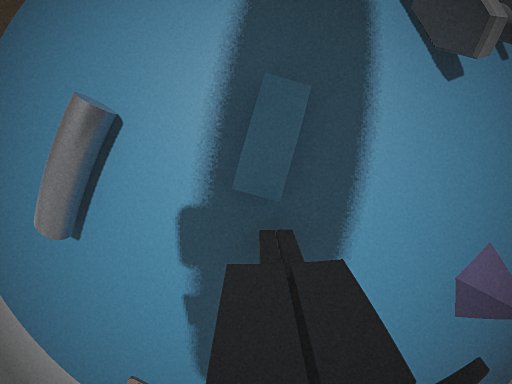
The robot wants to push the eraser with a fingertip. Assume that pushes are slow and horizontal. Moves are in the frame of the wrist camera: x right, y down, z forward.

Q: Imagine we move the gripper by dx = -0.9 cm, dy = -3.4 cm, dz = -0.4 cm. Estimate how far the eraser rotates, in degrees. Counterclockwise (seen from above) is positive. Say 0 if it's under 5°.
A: -6

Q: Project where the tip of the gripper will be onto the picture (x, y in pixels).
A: (257, 181)

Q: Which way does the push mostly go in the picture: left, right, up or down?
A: up
